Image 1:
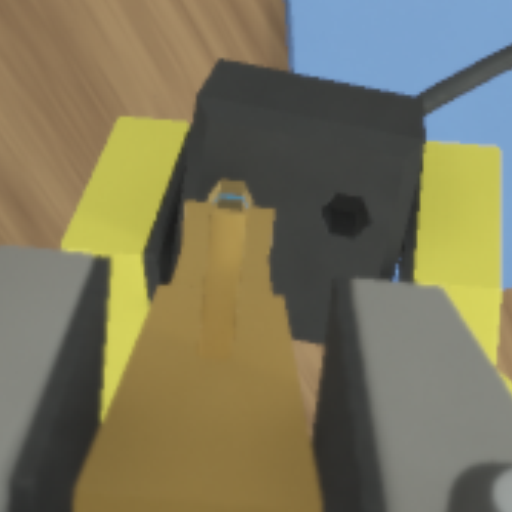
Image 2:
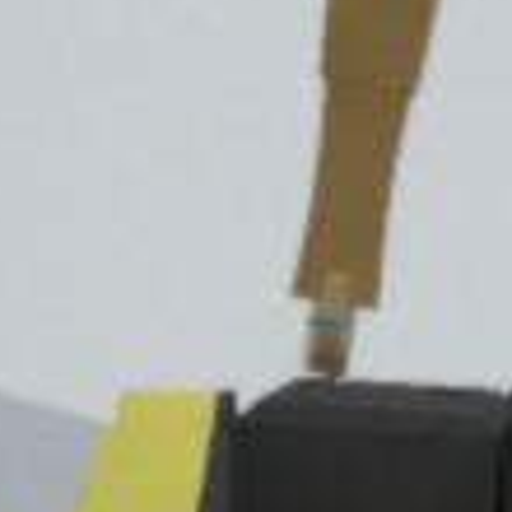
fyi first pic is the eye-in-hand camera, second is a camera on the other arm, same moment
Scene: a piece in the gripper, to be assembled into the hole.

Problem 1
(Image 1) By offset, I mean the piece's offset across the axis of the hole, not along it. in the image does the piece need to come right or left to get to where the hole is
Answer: right
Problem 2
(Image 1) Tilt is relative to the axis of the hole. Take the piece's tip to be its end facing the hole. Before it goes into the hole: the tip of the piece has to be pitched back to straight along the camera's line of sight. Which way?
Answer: Toward the lens
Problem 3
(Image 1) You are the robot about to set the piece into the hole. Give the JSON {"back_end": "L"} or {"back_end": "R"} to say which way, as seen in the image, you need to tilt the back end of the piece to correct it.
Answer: {"back_end": "L"}
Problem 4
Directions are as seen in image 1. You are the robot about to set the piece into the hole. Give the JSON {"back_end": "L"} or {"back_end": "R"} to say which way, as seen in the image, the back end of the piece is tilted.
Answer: {"back_end": "R"}
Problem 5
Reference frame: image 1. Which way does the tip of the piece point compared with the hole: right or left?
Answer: Left
